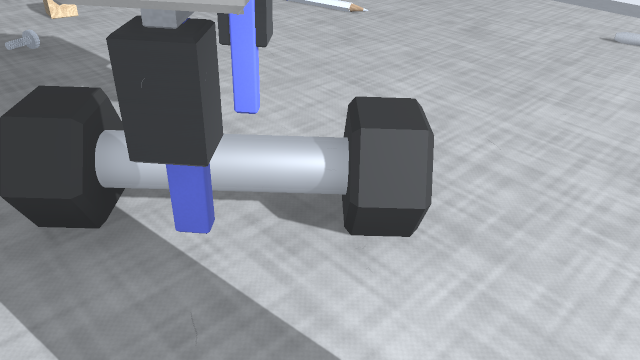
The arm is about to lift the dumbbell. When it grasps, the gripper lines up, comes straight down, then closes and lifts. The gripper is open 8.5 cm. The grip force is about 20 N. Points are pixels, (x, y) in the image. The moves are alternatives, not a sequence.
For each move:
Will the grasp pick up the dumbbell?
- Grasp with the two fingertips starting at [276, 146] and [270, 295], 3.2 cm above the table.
No.
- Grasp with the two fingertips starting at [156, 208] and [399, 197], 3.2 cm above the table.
No.
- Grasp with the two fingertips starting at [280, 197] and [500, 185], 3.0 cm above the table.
No.
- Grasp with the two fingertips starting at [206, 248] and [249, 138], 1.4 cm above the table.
Yes.
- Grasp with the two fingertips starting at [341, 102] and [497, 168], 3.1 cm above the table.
No.
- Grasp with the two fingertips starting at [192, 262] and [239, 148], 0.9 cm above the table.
Yes.
